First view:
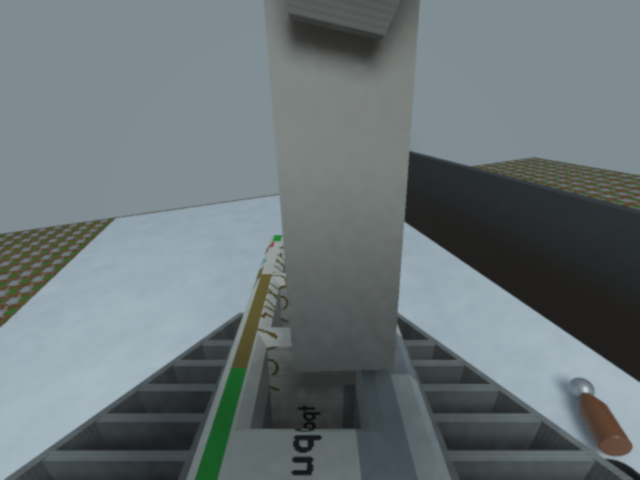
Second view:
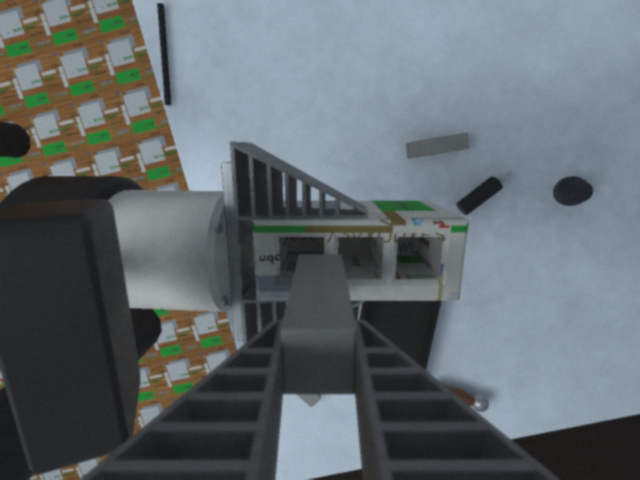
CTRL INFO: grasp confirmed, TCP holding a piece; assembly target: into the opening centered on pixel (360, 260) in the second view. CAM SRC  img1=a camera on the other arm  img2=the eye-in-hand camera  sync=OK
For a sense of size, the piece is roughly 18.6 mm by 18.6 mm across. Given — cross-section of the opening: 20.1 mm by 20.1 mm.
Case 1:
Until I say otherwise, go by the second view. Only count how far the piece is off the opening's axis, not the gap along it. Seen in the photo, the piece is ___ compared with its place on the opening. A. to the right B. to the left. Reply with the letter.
B
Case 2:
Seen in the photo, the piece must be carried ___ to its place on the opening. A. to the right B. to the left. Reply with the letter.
A
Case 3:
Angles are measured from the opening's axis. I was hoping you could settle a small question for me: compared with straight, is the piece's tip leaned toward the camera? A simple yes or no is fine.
No
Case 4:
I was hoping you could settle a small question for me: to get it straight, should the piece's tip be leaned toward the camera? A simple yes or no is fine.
Yes
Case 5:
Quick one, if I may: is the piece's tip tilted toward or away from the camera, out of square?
Away
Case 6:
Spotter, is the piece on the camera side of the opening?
No
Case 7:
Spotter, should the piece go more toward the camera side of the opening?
Yes
